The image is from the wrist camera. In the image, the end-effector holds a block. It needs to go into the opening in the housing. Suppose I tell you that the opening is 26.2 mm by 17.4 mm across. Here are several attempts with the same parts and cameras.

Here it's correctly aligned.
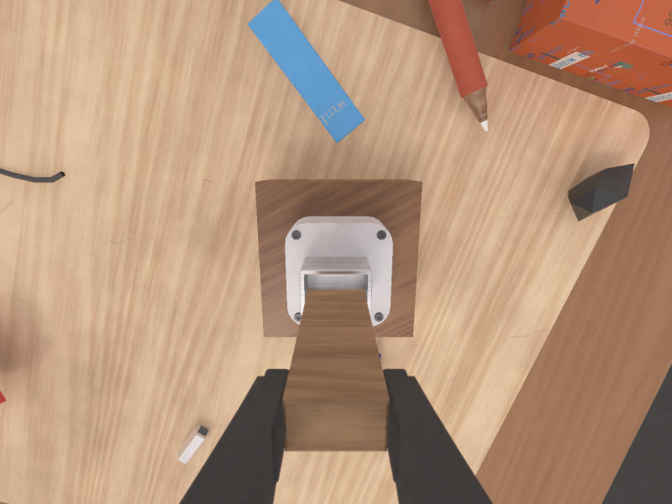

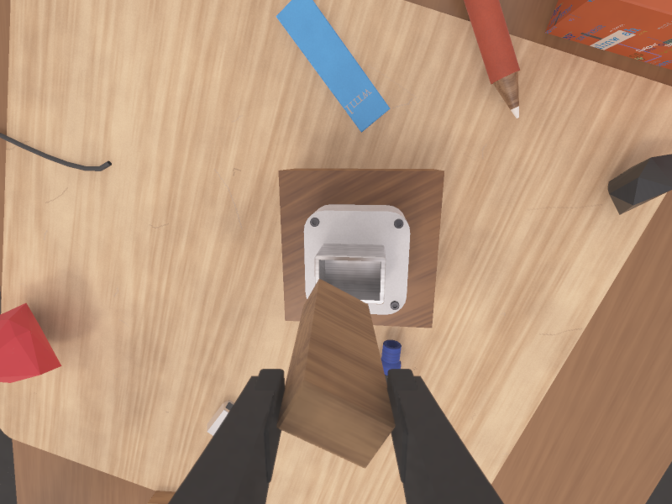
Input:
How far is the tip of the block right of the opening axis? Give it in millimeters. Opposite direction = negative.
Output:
-3

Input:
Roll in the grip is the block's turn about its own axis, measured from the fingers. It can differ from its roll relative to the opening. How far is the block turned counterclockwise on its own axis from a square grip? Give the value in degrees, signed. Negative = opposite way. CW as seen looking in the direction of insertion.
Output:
-29

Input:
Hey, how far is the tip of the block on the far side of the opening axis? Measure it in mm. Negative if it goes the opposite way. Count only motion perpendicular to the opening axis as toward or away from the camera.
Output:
+5

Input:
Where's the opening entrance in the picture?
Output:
(349, 280)

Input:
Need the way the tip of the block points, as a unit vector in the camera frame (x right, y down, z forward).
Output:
[0.00, -0.24, 0.97]

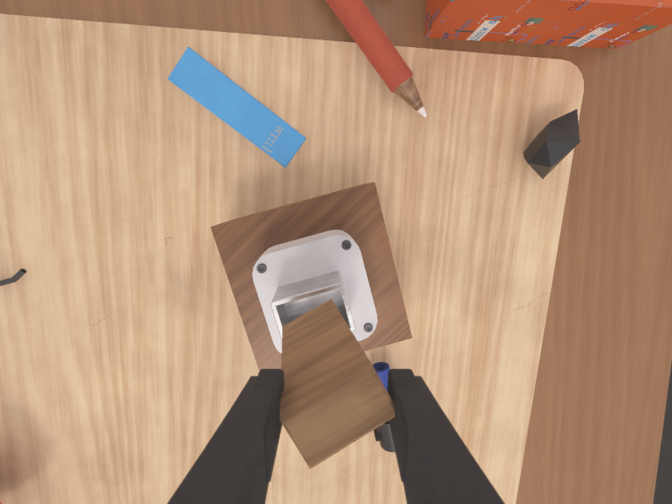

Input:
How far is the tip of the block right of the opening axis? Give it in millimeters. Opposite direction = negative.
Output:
0

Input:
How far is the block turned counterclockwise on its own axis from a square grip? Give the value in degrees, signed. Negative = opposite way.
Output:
+29

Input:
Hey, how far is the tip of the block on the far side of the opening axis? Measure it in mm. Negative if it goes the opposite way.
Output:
+2

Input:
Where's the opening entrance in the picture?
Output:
(313, 317)

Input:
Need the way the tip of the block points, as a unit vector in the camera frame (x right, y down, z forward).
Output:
[-0.15, -0.08, 0.99]

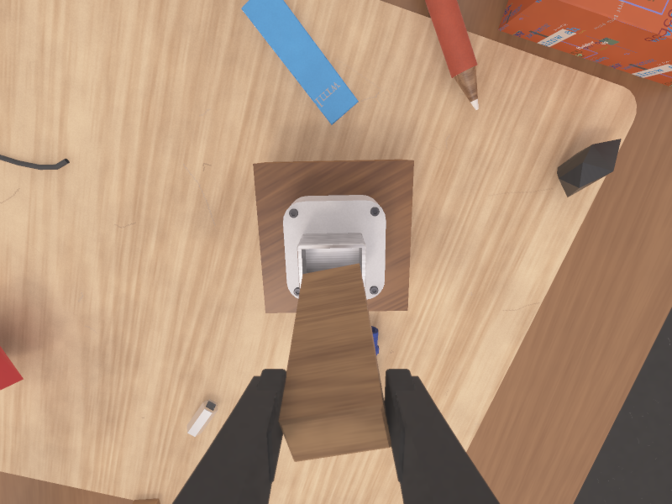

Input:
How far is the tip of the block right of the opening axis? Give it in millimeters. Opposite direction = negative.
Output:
+1

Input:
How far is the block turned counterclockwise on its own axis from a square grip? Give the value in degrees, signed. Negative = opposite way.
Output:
+12

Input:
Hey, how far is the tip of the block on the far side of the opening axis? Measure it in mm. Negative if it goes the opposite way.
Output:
-2

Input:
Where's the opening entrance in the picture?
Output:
(332, 267)

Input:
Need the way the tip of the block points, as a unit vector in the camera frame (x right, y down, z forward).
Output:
[-0.01, -0.41, 0.91]

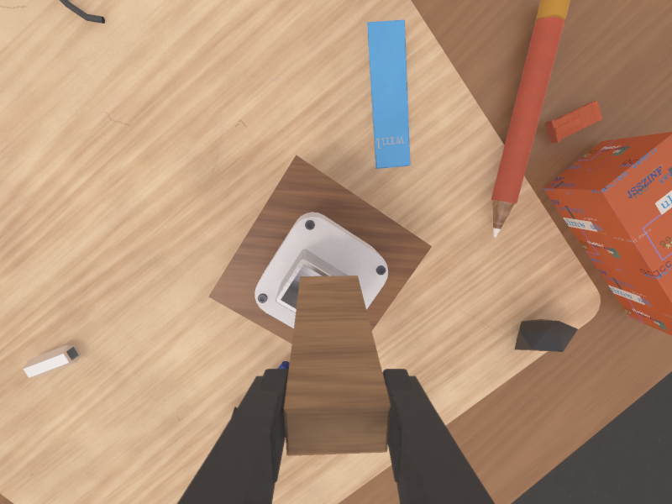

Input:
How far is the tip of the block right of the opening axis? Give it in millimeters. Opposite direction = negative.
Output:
+4

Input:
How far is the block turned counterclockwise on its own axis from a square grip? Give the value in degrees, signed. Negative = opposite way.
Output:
0

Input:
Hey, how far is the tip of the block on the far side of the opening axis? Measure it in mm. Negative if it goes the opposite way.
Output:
-6

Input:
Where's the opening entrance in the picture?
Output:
(319, 298)

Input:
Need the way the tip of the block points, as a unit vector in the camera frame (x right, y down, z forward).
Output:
[-0.05, -0.35, 0.94]

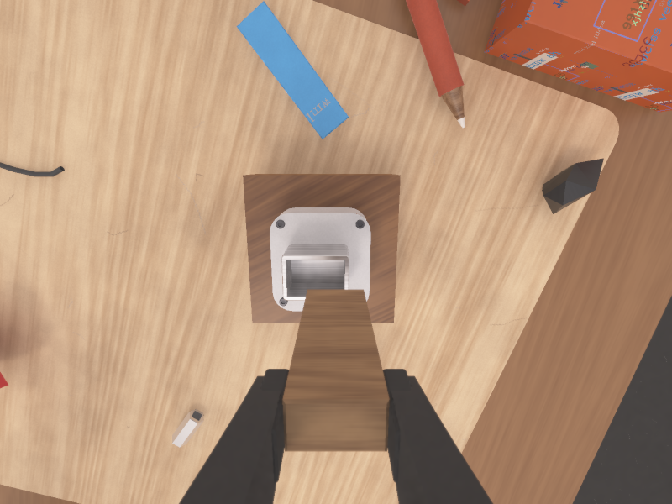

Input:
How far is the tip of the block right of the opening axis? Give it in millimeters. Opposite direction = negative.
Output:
+9

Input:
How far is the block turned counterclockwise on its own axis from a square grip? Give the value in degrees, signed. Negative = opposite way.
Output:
0

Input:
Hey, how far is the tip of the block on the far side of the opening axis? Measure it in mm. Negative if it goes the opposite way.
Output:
+2

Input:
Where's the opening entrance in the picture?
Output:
(315, 278)

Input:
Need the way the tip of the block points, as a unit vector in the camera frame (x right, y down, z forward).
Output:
[0.00, -0.24, 0.97]

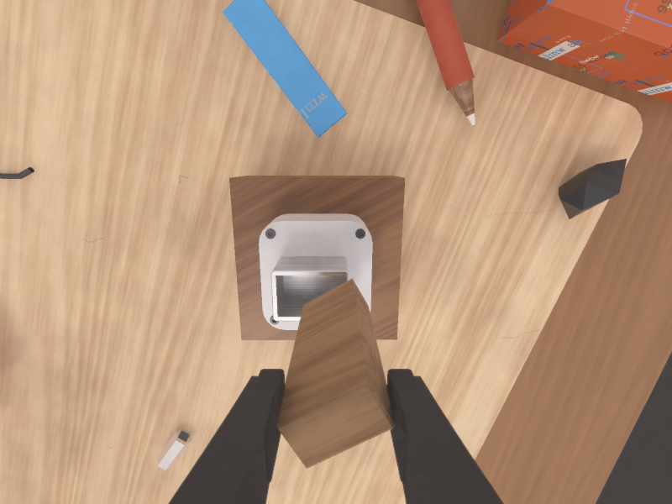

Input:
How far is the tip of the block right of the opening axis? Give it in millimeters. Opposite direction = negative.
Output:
+10

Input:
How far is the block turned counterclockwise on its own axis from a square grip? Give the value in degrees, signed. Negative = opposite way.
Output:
+30

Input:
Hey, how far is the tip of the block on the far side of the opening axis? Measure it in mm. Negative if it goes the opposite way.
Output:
+1

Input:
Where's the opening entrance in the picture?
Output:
(310, 296)

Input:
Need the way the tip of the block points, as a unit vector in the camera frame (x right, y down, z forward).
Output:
[0.00, -0.24, 0.97]
